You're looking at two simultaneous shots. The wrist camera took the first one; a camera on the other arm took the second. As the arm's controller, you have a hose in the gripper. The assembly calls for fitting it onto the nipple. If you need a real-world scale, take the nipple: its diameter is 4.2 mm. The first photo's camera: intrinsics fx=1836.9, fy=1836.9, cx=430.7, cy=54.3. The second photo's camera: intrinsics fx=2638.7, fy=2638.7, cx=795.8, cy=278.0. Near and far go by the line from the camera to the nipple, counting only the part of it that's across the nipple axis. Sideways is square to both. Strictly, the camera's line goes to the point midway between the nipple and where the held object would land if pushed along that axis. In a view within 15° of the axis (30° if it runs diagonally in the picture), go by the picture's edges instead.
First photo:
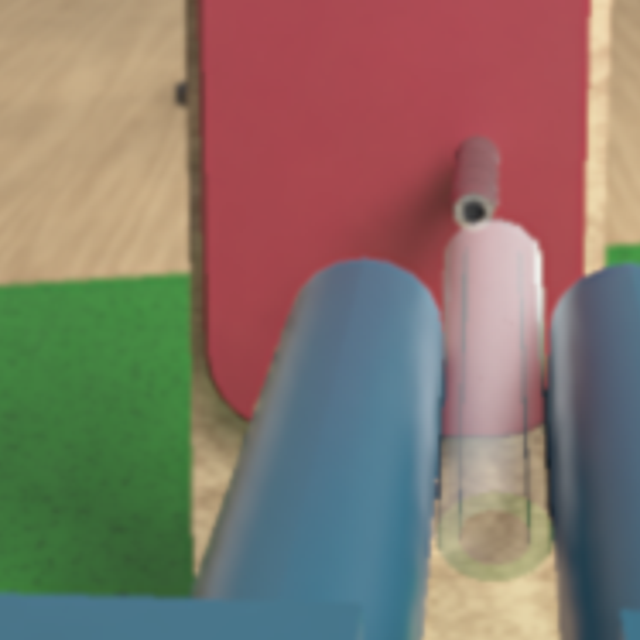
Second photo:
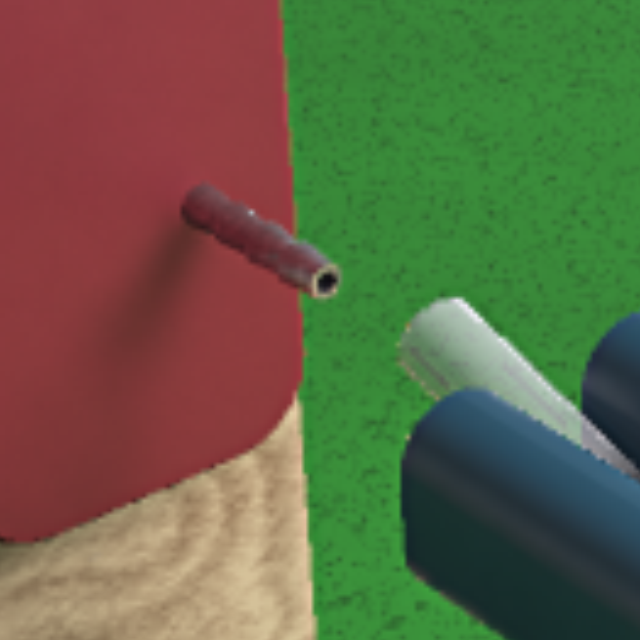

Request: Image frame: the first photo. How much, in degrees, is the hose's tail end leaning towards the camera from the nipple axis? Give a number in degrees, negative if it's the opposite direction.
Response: -17
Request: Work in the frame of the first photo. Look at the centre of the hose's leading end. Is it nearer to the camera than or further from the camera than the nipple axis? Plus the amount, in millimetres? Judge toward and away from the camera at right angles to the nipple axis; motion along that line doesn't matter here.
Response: 0.2 mm further
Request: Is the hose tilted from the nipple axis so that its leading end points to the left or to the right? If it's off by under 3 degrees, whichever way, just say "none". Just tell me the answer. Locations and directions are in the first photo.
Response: none
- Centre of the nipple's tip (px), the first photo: (473, 212)
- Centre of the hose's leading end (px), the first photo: (492, 258)
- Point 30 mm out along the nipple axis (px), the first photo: (466, 329)
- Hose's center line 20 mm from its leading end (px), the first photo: (493, 419)
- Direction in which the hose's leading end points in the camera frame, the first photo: [0.02, -0.46, 0.89]
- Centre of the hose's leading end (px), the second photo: (430, 331)
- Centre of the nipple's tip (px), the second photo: (326, 282)
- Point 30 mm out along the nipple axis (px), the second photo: (547, 416)
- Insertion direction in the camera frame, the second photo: [-0.71, -0.36, 0.61]
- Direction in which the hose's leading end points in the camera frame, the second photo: [-0.68, -0.59, 0.43]
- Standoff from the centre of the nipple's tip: 12.6 mm
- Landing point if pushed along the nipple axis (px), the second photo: (342, 278)
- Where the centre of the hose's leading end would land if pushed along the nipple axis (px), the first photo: (493, 215)
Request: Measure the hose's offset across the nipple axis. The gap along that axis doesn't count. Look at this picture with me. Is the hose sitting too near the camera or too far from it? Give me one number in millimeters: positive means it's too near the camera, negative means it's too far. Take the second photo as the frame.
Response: -1.4 mm
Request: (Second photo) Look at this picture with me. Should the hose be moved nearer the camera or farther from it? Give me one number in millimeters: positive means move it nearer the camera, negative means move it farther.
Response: +1.4 mm
